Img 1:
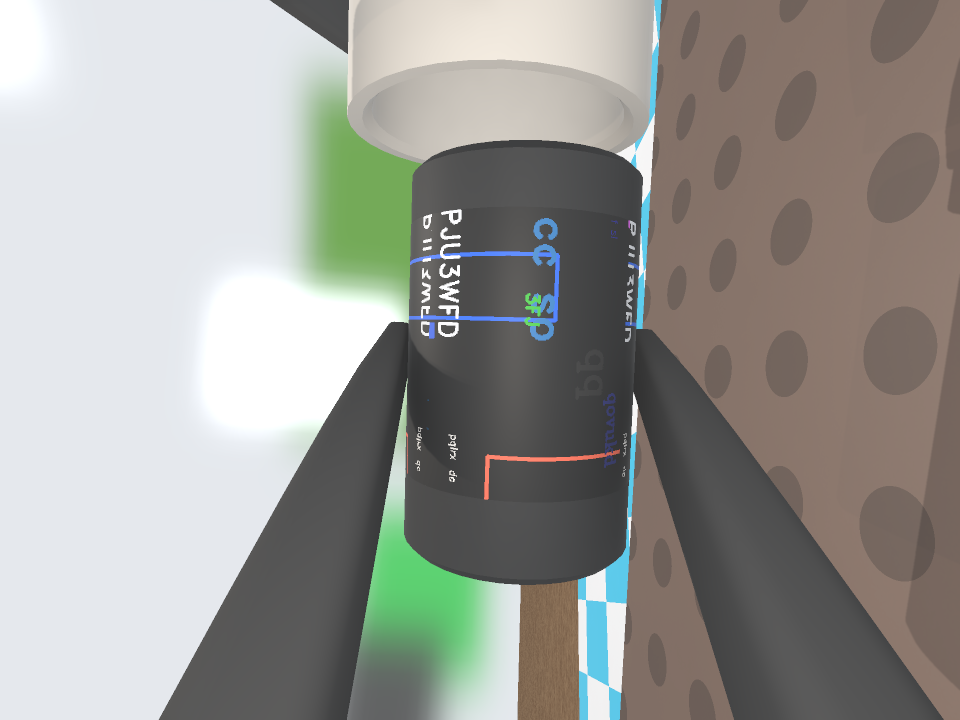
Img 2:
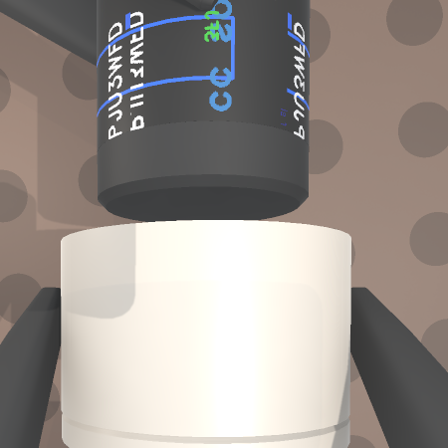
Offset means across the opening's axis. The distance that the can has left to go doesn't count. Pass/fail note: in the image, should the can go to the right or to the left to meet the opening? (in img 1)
To the left
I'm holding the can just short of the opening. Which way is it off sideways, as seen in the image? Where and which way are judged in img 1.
Right.
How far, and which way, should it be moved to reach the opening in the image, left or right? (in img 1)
7.0 mm left
